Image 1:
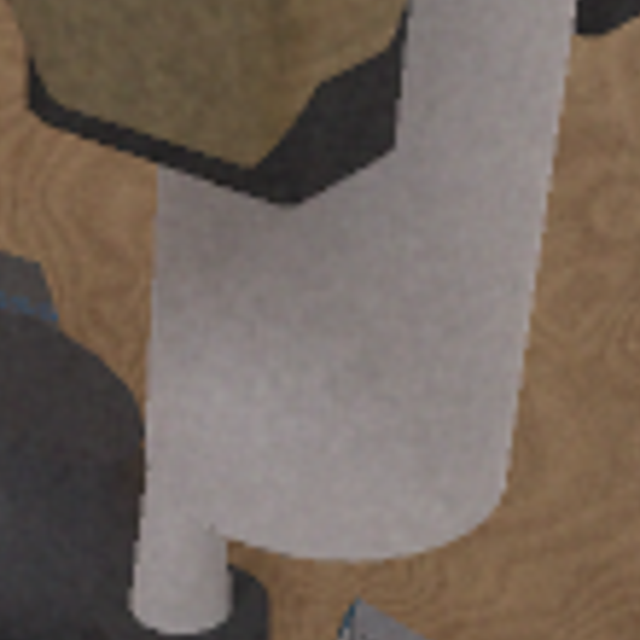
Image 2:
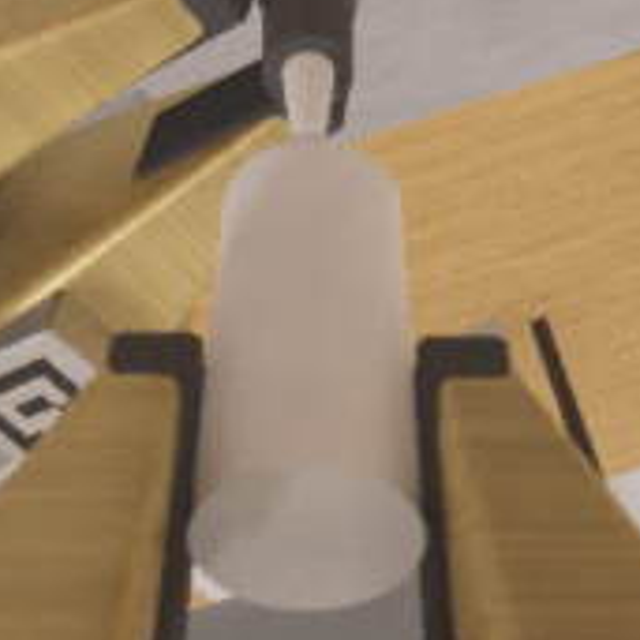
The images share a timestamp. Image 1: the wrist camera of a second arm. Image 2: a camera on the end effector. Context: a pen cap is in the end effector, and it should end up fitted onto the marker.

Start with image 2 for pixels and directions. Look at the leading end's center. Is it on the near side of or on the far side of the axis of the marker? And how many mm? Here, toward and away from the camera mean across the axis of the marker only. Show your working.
Image 2: leading end at (312, 206), marker at (308, 136)
Image 1: leading end at (323, 459), marker at (184, 423)
Let g be the gap along the axis, d the offset away from image 2's camera, and s the offset to the right in image 2
s ≈ 0.3 mm
In image 2 it looks 5.5 mm out along the axis: 0.59 g + 0.81 d = 5.5
In image 1 it looks -1.3 mm out along the axis: 0.87 g - 0.29 d + 0.4 s = -1.3
Solving: g = 0.5 mm, d = 6.4 mm
=> 6.4 mm to the far side

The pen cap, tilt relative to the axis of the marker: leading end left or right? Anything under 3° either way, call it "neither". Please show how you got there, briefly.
Leading end at (312, 206)
20 mm back along its center line: (308, 417)
If it were straight, that would be at (312, 407)
The difference has a component of 3.8 px left
At about 15.44 px/mm, that's 3.8 / 15.44 = 0.2 mm
Its tail end leans asin(0.2 / 20) = 1° that way, so its leading end points right
=> neither

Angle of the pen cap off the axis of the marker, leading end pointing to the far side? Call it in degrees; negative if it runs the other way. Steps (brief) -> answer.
If it were straight, the pen cap would be seen about 40° from end-on
It's seen about 42° from end-on
Its tail end leans 42 - 40 = 2° to the far side, so its leading end points to the near side
=> -2

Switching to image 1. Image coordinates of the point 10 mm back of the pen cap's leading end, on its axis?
(346, 227)

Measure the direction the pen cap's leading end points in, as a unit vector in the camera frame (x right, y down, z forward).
[-0.05, 0.90, 0.43]

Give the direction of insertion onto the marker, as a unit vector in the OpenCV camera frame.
[-0.02, 0.92, 0.40]

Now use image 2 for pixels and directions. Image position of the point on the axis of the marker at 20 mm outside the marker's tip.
(307, 328)

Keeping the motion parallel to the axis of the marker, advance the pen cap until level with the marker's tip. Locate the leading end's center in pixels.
(312, 202)

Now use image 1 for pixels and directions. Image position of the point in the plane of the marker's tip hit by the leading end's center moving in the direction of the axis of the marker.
(323, 470)

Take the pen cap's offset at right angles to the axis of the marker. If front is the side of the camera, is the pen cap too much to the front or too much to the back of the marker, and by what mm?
Too much to the front, 3.2 mm.

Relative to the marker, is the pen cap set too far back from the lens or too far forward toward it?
Too far forward toward the lens, 3.2 mm.

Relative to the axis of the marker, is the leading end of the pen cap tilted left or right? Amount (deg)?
2° left

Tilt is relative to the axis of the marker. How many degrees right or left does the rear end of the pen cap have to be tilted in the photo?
2° left.
